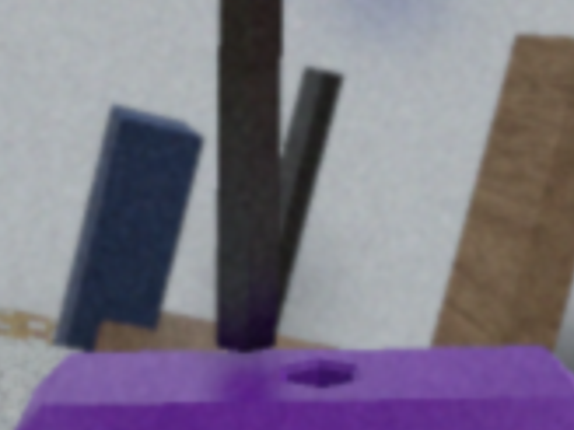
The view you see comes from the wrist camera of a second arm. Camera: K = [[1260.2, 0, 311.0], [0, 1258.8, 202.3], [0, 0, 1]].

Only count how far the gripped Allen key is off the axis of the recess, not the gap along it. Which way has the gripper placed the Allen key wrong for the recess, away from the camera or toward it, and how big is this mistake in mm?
Away from the camera, 4.0 mm.
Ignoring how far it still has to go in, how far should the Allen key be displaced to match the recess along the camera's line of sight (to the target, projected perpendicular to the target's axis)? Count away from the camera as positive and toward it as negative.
-4.0 mm
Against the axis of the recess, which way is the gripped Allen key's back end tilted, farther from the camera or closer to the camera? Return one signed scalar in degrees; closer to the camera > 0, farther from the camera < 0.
1
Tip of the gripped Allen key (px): (245, 343)
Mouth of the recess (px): (320, 372)
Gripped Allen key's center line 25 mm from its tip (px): (249, 36)
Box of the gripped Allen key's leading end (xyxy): [214, 333, 276, 354]
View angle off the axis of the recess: 71 deg
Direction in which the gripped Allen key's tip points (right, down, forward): [-0.02, 0.98, 0.21]
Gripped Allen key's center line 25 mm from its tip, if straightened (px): (241, 35)
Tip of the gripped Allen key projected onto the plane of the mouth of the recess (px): (245, 357)
